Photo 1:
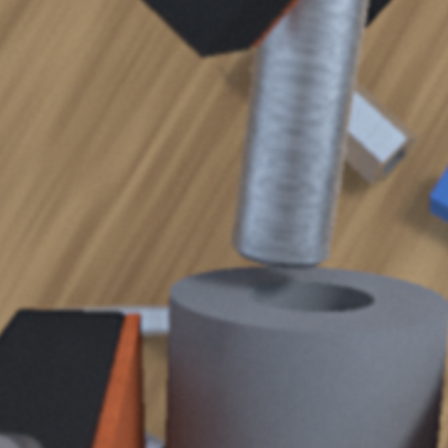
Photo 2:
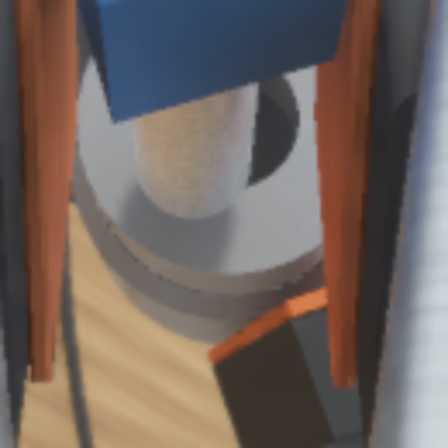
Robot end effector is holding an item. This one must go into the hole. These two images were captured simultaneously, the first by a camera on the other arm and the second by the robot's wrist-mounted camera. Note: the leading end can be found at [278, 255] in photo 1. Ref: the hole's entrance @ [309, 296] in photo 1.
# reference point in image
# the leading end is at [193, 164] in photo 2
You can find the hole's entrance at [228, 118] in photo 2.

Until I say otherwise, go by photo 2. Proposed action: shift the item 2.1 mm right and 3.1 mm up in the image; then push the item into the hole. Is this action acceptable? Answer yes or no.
No. Tilt the item's tail end 5.9° down in the image, pivoting on its leading end. Then make that move, and slide it straight in.
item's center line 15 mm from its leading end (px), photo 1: [310, 32]
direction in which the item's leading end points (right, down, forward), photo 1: [-0.14, 0.93, 0.33]
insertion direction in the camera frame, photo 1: [-0.05, 0.96, 0.28]
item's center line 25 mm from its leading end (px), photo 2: [194, 25]
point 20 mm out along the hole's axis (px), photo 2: [225, 45]
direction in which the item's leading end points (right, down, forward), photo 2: [-0.01, 0.43, 0.90]
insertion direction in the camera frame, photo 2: [0.02, 0.34, 0.94]
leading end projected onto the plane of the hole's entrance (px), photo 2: [193, 170]
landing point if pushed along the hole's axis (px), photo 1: [277, 284]
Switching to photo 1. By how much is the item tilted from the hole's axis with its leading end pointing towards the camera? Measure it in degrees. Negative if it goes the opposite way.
-3.5
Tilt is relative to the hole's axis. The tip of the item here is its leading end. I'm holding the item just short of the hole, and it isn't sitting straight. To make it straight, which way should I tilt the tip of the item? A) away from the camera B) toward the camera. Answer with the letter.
B
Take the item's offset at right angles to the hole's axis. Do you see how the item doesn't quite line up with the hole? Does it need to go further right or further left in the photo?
It needs to go further right.
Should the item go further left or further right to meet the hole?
right
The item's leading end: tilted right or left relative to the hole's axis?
left
